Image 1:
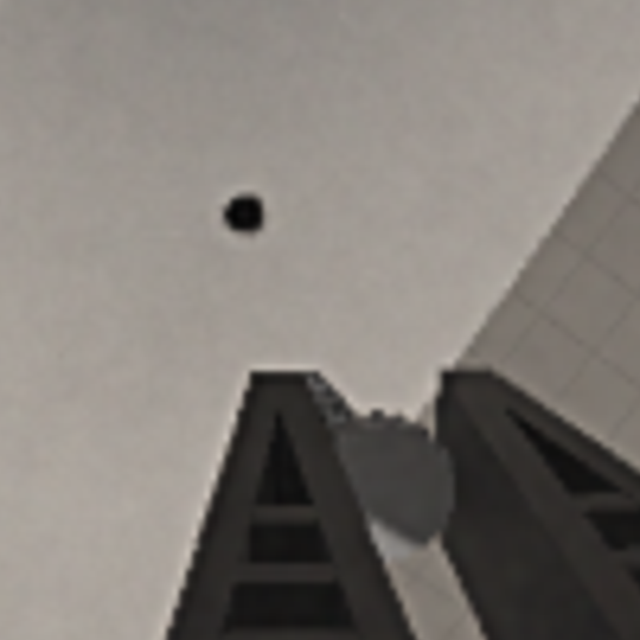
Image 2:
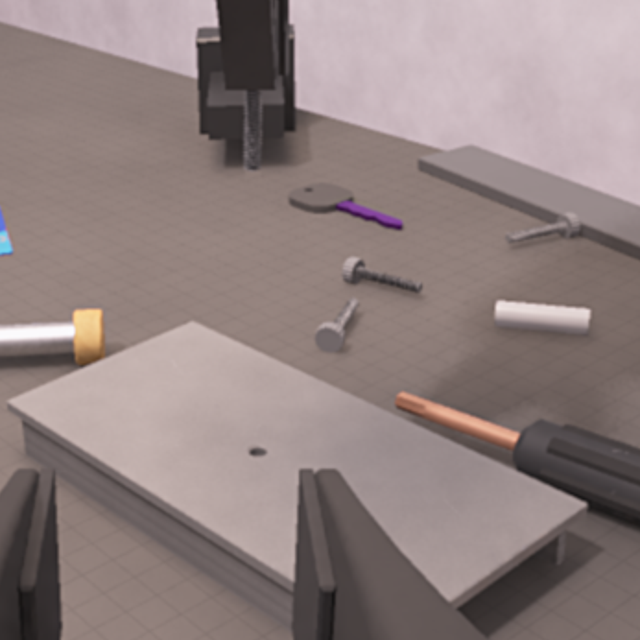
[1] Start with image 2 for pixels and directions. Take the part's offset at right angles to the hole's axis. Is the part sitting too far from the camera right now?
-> Yes
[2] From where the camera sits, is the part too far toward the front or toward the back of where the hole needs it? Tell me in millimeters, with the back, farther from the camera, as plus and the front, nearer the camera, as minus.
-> +4 mm
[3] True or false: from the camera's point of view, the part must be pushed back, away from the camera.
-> False
